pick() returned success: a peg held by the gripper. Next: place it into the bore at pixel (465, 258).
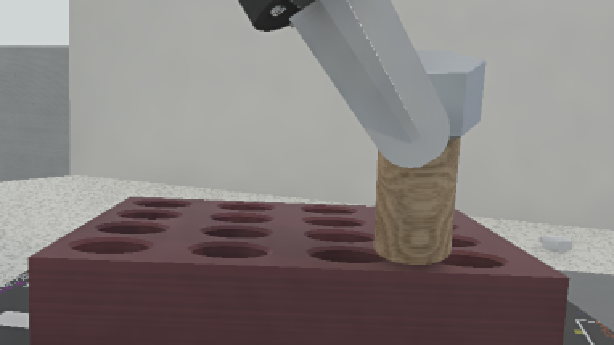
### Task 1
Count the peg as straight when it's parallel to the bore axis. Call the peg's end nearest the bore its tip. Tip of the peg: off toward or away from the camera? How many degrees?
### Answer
Away, 15°
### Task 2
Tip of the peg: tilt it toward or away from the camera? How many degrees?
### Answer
Toward, 15°
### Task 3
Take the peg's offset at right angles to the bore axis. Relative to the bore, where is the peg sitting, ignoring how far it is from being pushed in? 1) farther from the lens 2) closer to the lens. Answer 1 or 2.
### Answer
2
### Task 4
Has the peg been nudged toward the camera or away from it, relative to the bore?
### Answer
Toward it
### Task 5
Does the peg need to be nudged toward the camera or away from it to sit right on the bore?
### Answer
Away from it
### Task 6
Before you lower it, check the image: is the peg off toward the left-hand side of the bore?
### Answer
Yes
